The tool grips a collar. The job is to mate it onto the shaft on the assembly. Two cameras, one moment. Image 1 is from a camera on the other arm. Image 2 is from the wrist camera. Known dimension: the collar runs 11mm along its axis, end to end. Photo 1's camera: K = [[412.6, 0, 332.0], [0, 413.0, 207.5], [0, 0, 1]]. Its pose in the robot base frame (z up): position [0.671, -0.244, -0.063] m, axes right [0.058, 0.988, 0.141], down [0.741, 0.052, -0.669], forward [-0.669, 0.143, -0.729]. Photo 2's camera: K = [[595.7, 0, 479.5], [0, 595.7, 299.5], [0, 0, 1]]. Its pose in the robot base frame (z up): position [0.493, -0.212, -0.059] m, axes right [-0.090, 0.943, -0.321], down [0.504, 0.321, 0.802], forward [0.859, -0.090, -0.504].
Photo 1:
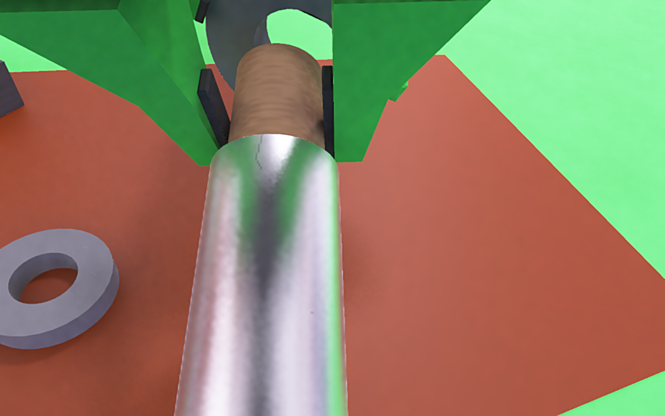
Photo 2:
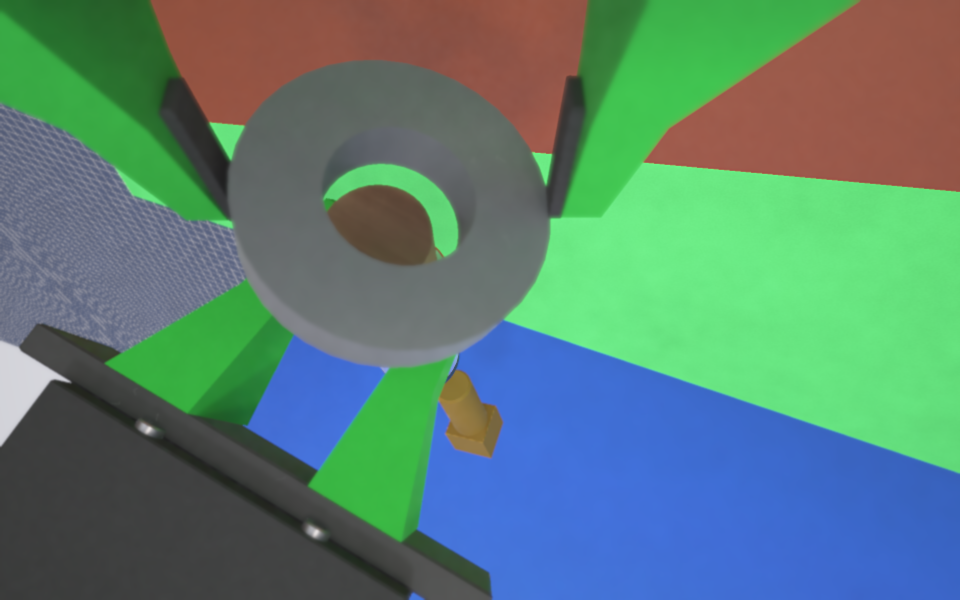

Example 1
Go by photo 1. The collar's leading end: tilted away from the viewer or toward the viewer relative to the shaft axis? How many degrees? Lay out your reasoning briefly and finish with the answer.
Leading end at [298, 56]
10 mm back along its center line: [308, 35]
If it were straight, that would be at [299, 29]
The difference has a component of 4.2 px away from the viewer
At about 3.25 px/mm, that's 4.2 / 3.25 = 1.3 mm
Its back end leans asin(1.3 / 10) = 7° that way, so its leading end points toward the viewer
Answer: 7 deg toward

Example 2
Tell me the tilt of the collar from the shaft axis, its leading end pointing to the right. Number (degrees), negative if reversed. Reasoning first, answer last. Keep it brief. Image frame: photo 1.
Leading end at [298, 56]
10 mm back along its center line: [308, 35]
If it were straight, that would be at [299, 29]
The difference has a component of 9.5 px to the right
At about 3.82 px/mm, that's 9.5 / 3.82 = 2.5 mm
Its back end leans asin(2.5 / 10) = 14° that way, so its leading end points to the left
Answer: -14

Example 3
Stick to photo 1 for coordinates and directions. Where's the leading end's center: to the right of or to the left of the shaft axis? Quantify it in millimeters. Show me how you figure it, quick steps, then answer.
Leading end at [298, 56], shaft at [280, 78]
Gap along the axis ≈ 7.9 mm
Pushed straight on, it lands at [298, 79]
Its miss has a component of 17.4 px to the right
Scale that way ≈ 4.2 px/mm
Offset = 17.4 / 4.2 = 4.1 mm
Answer: 4.1 mm right
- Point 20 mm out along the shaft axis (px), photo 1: [283, 23]
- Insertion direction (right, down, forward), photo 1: [0.02, 0.88, -0.48]
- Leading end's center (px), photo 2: [390, 225]
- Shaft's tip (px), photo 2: [375, 235]
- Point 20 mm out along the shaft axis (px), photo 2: [355, 179]
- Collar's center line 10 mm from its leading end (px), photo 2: [400, 196]
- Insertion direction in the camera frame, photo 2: [-0.01, 0.31, 0.95]
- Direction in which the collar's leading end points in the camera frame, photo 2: [-0.29, 0.32, 0.90]
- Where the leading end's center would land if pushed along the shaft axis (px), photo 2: [396, 244]

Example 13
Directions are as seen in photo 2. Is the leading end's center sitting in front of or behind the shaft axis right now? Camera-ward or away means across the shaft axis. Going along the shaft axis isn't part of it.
In front

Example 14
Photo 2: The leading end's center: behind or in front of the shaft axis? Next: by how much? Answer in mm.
2.9 mm in front
